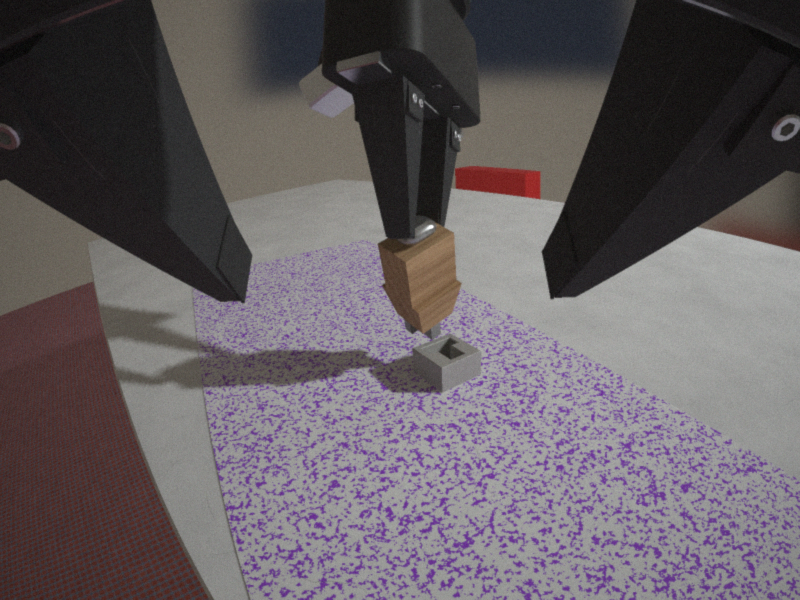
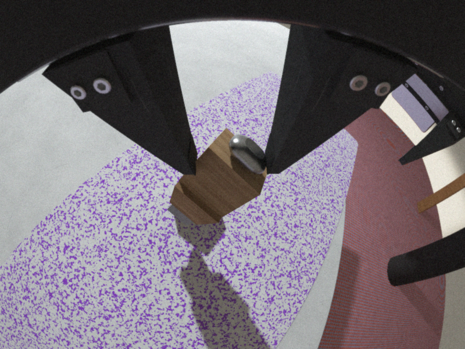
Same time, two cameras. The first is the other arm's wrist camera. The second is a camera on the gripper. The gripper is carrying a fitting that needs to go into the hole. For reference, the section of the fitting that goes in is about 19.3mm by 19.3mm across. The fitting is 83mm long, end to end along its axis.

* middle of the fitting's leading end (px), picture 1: x=426, y=329
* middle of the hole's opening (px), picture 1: x=446, y=349
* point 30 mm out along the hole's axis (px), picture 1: x=445, y=305
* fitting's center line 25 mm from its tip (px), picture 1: x=423, y=302
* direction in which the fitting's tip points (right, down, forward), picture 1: [0.12, 0.72, 0.68]
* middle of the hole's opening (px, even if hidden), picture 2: x=197, y=193
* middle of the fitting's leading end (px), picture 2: x=182, y=209
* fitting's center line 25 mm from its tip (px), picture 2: x=197, y=196
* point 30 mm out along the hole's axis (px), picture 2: x=204, y=177
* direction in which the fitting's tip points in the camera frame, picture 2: [-0.61, 0.48, 0.63]
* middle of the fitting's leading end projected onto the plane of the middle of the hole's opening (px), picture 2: x=181, y=211
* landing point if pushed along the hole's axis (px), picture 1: x=426, y=336
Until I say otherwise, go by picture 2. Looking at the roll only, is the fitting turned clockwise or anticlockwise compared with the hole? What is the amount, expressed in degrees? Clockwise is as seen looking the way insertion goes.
5° anticlockwise
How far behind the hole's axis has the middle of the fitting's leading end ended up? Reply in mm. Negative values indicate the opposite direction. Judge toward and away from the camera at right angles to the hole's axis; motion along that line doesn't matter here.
-19.7
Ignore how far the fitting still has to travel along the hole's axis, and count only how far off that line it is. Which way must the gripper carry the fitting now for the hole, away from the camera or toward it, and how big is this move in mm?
Away from the camera, 19.7 mm.
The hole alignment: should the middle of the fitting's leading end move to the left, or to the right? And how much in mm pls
7.9 mm right
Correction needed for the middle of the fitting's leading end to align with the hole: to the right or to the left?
right
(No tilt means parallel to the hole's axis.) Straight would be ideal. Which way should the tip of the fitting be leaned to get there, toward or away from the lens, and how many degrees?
Away from the lens, 10°
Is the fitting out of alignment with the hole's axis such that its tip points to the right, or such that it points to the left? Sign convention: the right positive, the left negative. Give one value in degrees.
-18
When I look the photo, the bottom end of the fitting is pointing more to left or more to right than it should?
left
